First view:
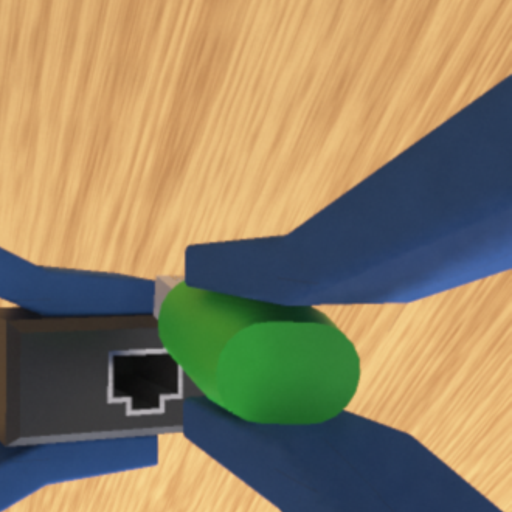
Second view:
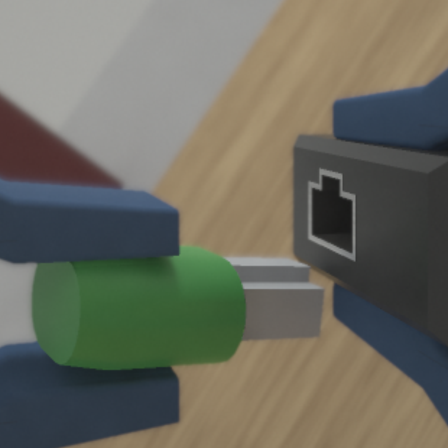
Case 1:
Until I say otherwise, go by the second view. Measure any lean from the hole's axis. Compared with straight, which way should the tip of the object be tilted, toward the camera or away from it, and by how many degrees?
Toward the camera, 17°
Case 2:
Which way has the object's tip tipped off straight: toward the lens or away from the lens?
Away from the lens, by 17°.
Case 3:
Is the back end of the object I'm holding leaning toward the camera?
Yes.
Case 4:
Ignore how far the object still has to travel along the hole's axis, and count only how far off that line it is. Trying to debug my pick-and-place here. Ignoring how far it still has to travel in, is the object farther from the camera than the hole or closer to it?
Farther
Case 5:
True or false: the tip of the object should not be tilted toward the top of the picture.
False
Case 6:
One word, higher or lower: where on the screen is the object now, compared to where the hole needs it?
lower
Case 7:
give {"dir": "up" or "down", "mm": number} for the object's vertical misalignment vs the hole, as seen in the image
{"dir": "down", "mm": 10.8}
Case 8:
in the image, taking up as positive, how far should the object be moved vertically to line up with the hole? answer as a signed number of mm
+10.8 mm
